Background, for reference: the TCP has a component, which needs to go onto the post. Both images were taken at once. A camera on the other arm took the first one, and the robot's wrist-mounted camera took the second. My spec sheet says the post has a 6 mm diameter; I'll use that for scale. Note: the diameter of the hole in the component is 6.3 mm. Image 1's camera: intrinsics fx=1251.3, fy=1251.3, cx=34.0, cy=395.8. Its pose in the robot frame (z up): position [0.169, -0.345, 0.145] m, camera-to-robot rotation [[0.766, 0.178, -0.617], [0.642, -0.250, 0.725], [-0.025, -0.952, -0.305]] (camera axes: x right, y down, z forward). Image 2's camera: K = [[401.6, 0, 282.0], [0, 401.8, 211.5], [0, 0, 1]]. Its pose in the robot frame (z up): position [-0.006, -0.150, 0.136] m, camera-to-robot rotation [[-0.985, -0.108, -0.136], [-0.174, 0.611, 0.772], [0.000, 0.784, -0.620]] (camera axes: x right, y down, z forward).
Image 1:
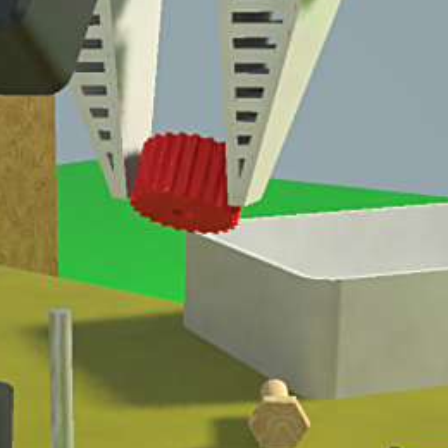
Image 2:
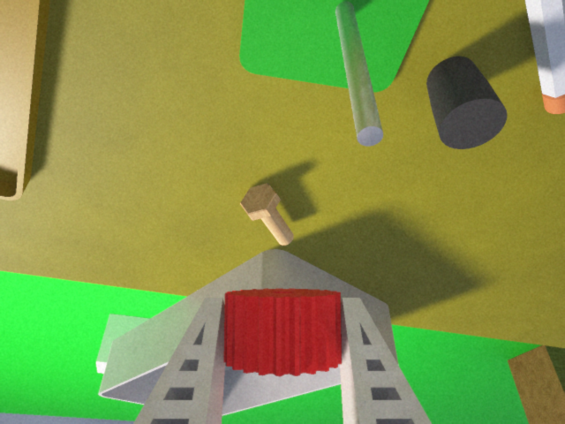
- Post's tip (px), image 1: [59, 310]
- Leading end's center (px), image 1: [183, 213]
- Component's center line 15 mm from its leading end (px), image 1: [194, 163]
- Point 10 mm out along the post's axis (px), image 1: [59, 274]
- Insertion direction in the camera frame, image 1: [0.03, 0.95, 0.31]
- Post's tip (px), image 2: [370, 136]
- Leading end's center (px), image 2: [282, 292]
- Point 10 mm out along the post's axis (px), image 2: [376, 167]
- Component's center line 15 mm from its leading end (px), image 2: [282, 350]
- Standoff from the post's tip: 21.8 mm
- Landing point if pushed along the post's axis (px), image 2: [282, 226]
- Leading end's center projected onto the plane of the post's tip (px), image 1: [182, 290]
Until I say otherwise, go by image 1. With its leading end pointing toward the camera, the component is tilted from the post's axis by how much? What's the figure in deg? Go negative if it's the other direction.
29
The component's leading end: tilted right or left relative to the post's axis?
Left
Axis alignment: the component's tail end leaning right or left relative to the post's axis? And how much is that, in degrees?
Right, 13°
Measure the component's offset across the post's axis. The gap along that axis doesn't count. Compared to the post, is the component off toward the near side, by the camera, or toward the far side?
Toward the far side, 22.8 mm.
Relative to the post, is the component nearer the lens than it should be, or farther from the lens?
Farther
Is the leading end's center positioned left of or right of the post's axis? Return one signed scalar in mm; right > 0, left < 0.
33.8
